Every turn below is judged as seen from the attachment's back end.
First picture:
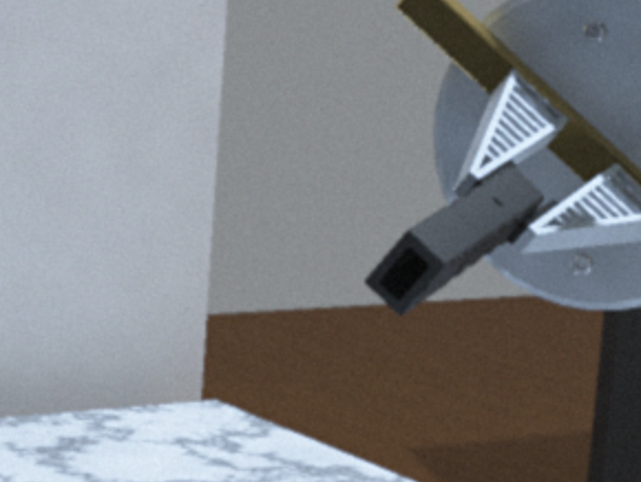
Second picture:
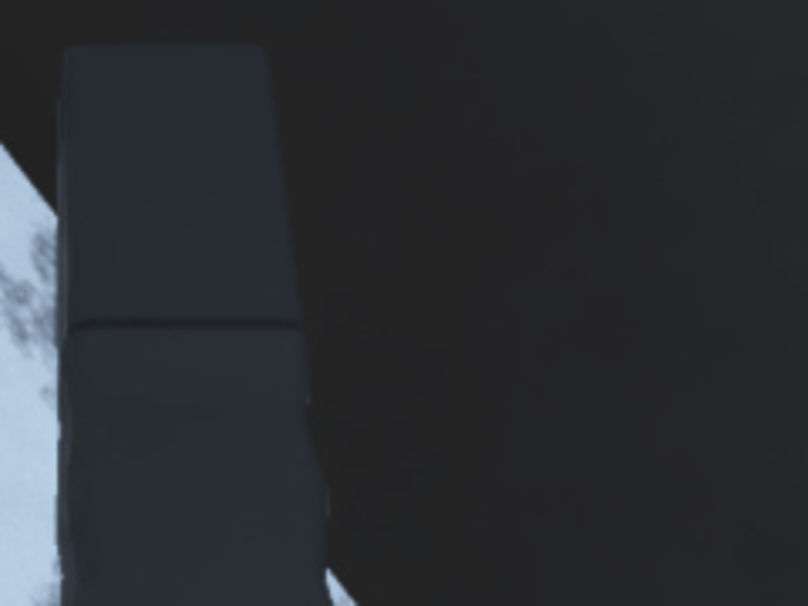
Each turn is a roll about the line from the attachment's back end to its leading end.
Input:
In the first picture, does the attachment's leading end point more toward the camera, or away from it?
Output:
toward
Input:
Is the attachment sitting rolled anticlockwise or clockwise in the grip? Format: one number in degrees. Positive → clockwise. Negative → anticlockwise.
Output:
0
